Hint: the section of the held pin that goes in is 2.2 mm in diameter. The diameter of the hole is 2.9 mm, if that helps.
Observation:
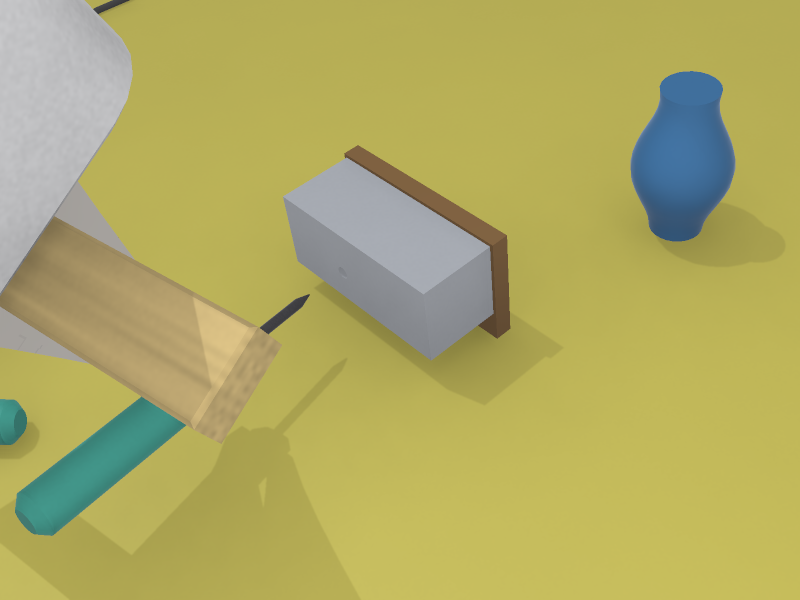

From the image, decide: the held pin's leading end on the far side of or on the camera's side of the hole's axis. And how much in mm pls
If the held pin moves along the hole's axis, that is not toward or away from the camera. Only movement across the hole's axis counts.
Camera's side, 1 mm
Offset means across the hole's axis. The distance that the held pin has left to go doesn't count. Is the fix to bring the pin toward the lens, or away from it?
Away from the lens, 1 mm.
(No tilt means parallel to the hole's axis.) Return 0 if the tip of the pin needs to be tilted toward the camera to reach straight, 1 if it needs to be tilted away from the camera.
0
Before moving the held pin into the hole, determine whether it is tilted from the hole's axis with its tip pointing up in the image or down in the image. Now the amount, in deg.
Up, 4 degrees
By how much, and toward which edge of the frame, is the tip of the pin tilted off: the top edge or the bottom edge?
4° toward the top edge
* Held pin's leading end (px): (309, 294)
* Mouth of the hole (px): (342, 272)
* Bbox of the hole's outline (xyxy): [338, 266, 347, 278]
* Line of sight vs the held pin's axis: 58 degrees
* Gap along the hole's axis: 10 mm
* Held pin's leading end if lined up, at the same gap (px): (307, 296)
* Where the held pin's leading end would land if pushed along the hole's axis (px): (344, 270)
